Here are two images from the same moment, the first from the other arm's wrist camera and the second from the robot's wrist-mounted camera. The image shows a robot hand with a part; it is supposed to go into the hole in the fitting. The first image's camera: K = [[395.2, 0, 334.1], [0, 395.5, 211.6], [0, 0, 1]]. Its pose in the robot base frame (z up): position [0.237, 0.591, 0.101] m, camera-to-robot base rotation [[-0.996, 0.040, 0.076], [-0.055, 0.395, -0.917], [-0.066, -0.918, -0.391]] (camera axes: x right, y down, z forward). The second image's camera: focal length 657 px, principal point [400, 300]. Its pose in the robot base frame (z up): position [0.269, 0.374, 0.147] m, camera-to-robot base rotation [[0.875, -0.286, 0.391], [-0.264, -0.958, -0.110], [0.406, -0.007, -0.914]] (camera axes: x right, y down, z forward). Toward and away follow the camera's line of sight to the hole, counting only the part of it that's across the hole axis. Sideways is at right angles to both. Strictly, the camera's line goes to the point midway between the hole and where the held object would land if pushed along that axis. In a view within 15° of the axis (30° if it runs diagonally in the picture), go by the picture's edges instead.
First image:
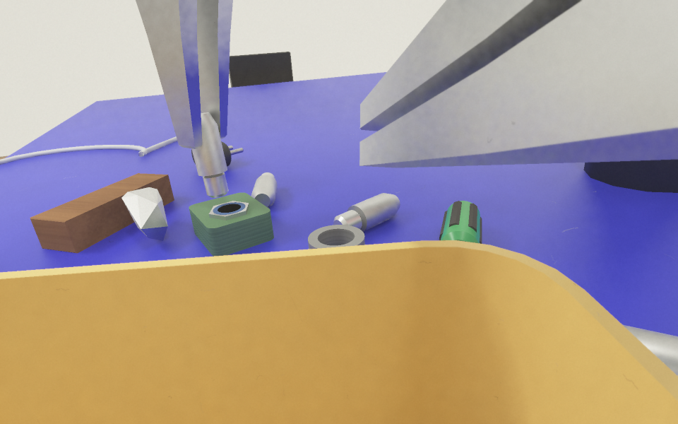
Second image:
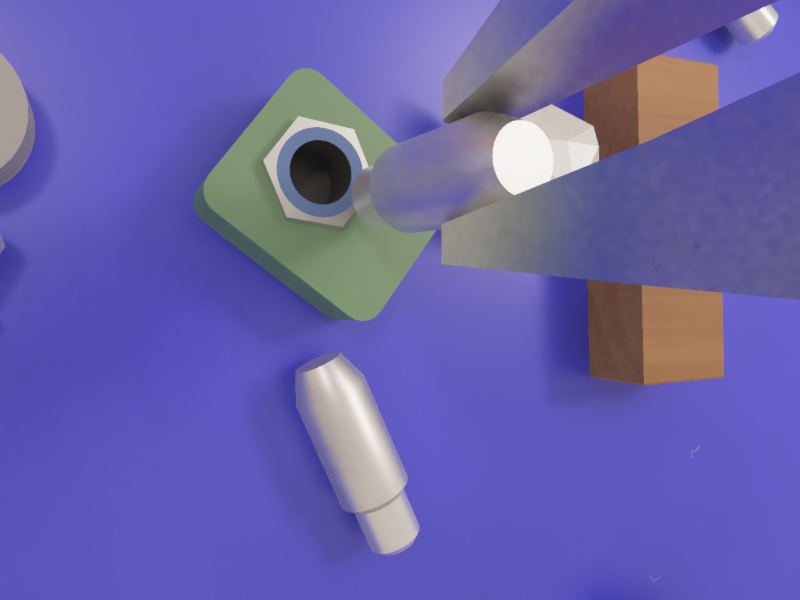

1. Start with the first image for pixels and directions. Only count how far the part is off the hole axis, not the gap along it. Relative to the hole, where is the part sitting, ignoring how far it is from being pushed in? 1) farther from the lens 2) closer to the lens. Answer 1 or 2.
1
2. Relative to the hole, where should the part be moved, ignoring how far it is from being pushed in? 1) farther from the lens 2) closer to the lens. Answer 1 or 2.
2
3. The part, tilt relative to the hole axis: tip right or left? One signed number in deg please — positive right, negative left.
2
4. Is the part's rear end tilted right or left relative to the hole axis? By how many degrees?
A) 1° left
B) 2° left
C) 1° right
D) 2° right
B
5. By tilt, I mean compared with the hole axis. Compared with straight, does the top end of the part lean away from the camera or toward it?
away
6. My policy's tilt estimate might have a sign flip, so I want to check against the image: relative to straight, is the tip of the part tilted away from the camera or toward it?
The tip is tilted toward the camera.
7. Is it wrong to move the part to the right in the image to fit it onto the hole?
No
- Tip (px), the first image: [218, 195]
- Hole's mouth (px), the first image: [229, 208]
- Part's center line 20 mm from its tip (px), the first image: [210, 161]
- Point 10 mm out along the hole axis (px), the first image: [226, 191]
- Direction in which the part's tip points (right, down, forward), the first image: [0.13, 0.93, 0.34]
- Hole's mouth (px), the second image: [321, 172]
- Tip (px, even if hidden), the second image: [375, 197]
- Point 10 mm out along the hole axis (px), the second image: [336, 162]
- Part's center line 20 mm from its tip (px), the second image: [426, 184]
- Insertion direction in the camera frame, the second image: [-0.41, 0.01, 0.91]
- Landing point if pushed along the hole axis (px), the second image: [366, 200]
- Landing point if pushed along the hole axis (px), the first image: [220, 203]
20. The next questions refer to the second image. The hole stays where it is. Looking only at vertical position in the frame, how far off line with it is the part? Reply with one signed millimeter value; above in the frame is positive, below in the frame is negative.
-9 mm
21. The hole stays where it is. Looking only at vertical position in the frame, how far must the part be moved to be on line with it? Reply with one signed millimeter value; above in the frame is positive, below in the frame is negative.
+9 mm
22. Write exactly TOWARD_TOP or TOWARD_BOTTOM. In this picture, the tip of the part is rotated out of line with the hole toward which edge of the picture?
TOWARD_TOP
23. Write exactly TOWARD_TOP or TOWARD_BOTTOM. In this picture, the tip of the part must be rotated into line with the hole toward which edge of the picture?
TOWARD_BOTTOM
